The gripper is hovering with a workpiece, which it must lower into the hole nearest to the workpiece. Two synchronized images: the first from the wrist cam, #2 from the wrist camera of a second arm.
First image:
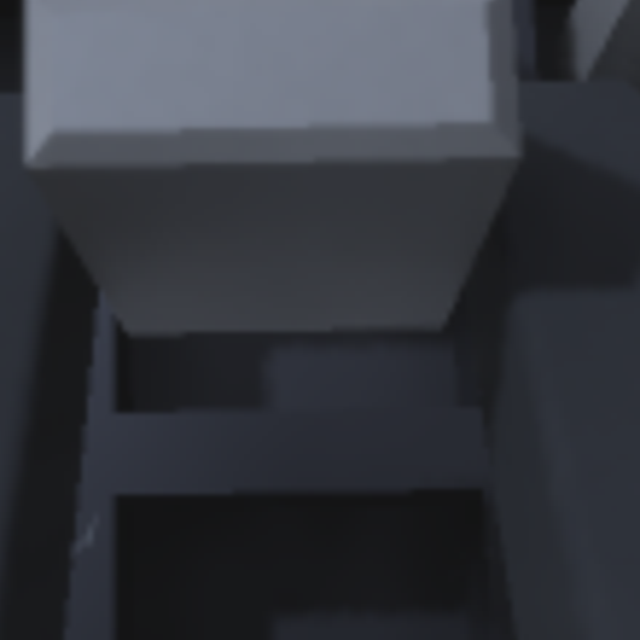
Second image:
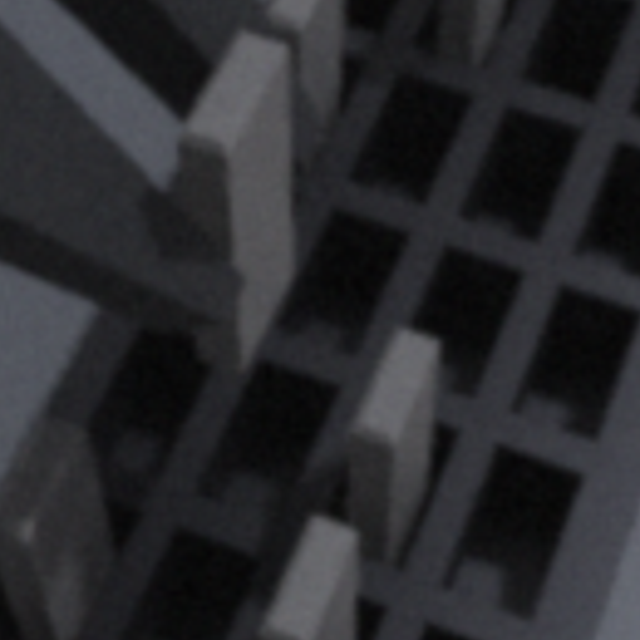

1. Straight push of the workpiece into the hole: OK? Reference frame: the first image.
Yes. It's lined up and straight, so push it straight in.
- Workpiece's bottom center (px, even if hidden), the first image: (283, 275)
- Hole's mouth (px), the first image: (293, 305)
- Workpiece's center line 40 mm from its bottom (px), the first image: (271, 91)
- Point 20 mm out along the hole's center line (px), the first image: (293, 253)
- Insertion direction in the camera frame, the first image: [0.04, 0.34, 0.94]
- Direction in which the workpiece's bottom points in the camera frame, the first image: [0.04, 0.34, 0.94]
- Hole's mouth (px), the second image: (268, 438)
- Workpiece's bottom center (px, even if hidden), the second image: (247, 318)
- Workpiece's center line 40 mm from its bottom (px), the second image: (233, 108)
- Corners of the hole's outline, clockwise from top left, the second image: (258, 356), (342, 386), (278, 526), (191, 493)
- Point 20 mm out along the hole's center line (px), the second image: (264, 361)
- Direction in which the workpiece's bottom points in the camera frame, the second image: [0.01, 0.57, 0.82]
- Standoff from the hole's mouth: 27.7 mm
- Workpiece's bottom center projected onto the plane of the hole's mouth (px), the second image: (254, 429)
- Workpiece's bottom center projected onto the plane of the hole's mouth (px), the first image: (284, 344)
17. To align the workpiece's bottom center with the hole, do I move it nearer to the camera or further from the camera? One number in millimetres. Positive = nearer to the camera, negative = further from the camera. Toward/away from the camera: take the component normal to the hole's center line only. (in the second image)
1.5
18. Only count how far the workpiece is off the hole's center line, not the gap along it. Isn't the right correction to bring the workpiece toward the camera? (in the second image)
Yes
